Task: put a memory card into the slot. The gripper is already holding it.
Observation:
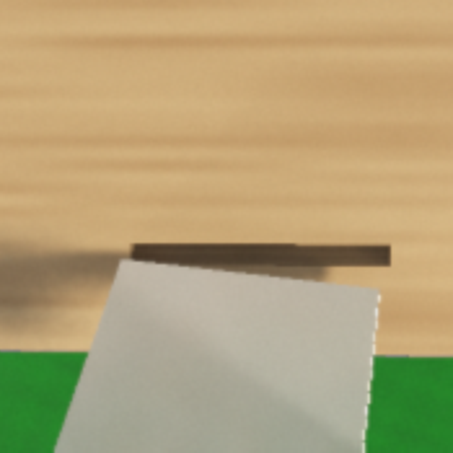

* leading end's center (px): (248, 281)
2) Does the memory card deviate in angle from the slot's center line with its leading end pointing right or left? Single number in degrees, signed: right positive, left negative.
6.0
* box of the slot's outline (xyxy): [129, 242, 391, 266]
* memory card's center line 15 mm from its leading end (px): (222, 396)
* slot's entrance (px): (259, 254)
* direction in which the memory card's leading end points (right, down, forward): [0.18, -0.37, 0.91]
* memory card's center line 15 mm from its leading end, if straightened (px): (241, 397)
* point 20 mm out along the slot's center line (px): (251, 408)
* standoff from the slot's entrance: 2.6 mm
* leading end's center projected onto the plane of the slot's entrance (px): (249, 264)
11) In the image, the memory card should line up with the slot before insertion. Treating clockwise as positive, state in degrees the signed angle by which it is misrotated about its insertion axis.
+2.6°
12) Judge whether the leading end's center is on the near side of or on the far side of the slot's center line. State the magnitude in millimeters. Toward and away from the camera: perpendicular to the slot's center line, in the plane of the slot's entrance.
1.1 mm to the far side
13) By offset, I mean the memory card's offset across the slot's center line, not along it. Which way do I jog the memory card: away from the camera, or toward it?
toward
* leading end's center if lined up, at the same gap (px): (259, 272)
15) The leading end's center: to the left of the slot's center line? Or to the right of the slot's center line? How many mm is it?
0.9 mm left
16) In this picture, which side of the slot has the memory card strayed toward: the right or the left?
It has strayed toward the left.
